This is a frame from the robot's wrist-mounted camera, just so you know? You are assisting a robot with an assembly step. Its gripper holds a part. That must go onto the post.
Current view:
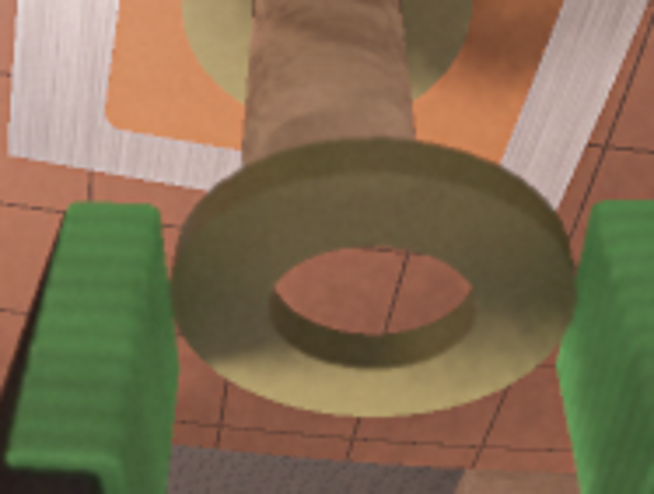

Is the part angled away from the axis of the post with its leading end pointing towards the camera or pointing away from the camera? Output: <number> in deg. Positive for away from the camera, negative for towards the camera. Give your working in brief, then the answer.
If it were straight, the part would be seen about 46° from end-on
It's seen about 52° from end-on
Its rear end leans 52 - 46 = 6° away from the camera, so its leading end points towards the camera
Answer: -6

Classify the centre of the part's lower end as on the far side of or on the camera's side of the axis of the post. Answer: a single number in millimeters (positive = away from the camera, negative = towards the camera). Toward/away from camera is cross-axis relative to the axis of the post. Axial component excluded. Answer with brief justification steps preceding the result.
Leading end at (373, 275), post at (329, 167)
Gap along the axis ≈ 16.7 mm
Pushed straight on, it lands at (367, 169)
Its miss has a component of 3.8 px away from the camera
Scale that way ≈ 6.83 px/mm
Offset = 3.8 / 6.83 = 0.6 mm
Answer: 0.6

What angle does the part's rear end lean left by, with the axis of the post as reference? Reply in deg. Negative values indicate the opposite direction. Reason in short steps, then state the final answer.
Leading end at (373, 275)
10 mm back along its center line: (372, 357)
If it were straight, that would be at (377, 350)
The difference has a component of 4.8 px left
At about 10.59 px/mm, that's 4.8 / 10.59 = 0.5 mm
Its rear end leans asin(0.5 / 10) = 3° that way, so its leading end points right
Answer: 3

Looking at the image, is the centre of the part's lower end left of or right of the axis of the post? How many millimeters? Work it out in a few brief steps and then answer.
Leading end at (373, 275), post at (329, 167)
Gap along the axis ≈ 16.7 mm
Pushed straight on, it lands at (367, 169)
Its miss has a component of 37.3 px right
Scale that way ≈ 8.92 px/mm
Offset = 37.3 / 8.92 = 4.2 mm
Answer: 4.2 mm right

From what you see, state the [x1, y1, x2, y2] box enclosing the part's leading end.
[175, 135, 571, 381]

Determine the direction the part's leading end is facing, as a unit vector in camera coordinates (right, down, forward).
[0.04, -0.64, 0.77]
